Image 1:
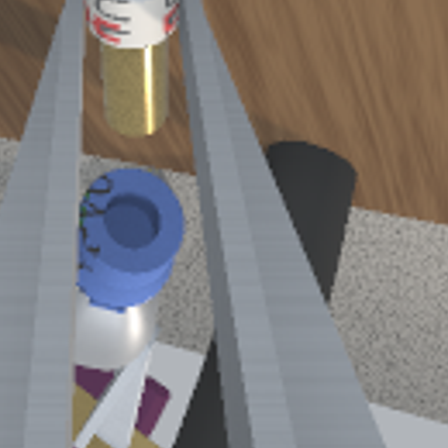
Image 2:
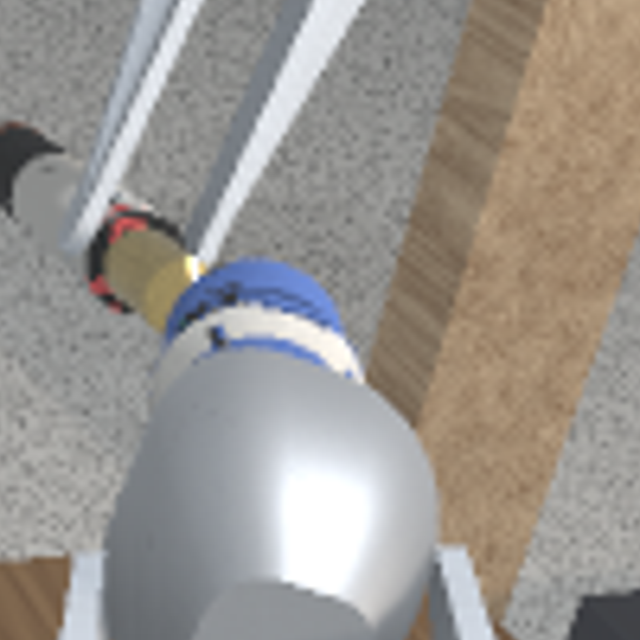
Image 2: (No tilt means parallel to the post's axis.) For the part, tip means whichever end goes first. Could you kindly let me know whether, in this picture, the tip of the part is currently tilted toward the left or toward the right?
The tip is tilted toward the right.
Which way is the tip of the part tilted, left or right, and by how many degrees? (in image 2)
Right, 17 degrees
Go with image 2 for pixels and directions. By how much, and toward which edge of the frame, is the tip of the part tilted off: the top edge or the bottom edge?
8° toward the top edge
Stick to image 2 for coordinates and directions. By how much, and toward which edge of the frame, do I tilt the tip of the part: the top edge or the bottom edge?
8° toward the bottom edge
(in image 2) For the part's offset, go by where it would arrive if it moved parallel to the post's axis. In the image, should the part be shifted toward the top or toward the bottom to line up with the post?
Toward the bottom
